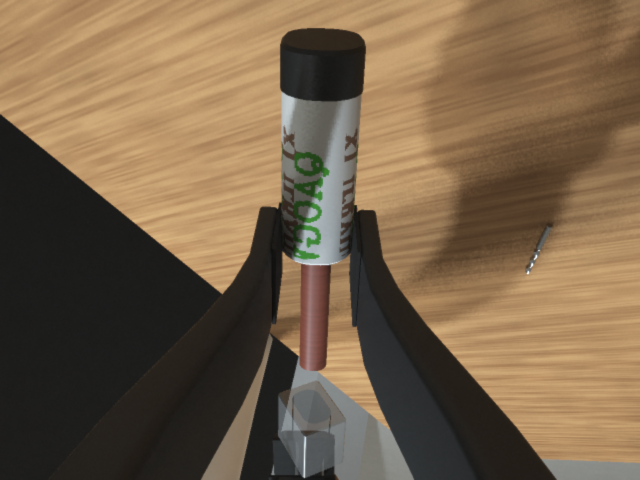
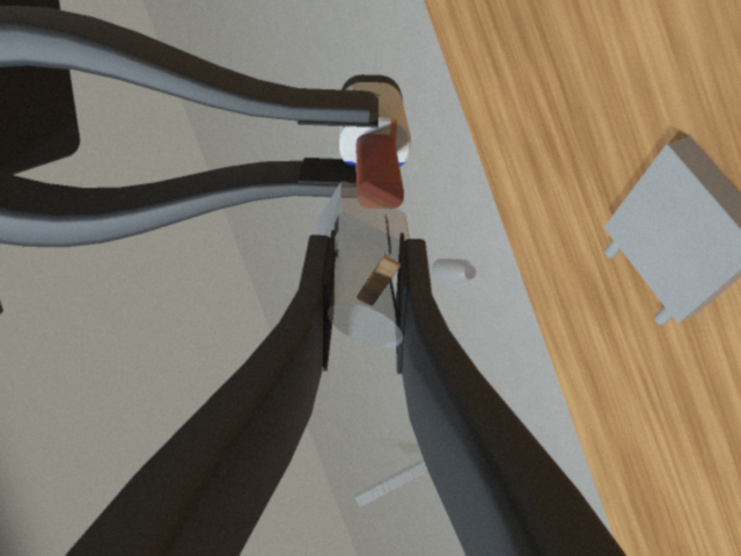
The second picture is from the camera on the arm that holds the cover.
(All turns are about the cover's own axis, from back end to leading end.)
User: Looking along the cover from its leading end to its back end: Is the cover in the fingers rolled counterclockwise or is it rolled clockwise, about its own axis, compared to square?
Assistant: counterclockwise
